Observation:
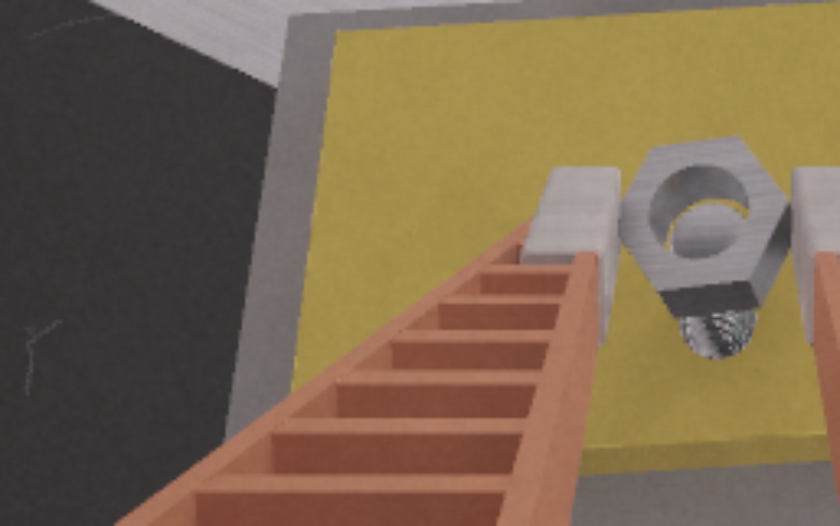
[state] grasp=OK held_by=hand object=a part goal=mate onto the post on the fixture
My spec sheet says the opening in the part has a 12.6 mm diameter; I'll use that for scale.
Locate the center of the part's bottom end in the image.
(713, 243)
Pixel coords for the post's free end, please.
(712, 240)
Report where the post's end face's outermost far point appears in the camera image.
(709, 202)
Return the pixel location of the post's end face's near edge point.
(714, 280)
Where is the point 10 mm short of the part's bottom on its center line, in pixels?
(699, 211)
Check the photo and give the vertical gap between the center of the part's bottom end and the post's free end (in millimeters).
7.9 mm
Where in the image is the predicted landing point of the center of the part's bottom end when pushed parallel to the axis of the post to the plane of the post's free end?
(714, 267)
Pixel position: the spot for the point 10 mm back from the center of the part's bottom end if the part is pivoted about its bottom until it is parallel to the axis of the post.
(711, 208)
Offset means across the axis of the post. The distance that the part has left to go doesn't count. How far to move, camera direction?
4.0 mm away from the camera.
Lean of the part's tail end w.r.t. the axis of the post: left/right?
Left
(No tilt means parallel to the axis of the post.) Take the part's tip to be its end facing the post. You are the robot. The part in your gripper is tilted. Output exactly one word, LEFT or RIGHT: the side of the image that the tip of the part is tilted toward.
RIGHT
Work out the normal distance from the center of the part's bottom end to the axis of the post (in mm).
4.0 mm
